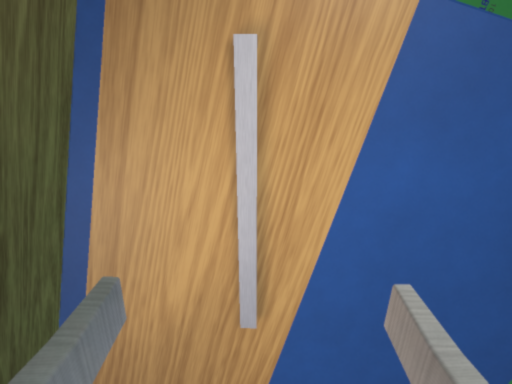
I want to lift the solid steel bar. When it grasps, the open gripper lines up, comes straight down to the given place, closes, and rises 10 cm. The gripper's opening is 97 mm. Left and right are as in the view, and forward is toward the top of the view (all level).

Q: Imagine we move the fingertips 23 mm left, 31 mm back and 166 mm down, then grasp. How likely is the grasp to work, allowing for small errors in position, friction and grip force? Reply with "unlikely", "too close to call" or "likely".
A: likely

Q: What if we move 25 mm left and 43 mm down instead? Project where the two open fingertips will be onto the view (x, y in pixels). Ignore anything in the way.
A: (107, 238) and (304, 243)

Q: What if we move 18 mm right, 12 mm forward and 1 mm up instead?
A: (168, 274) and (446, 282)
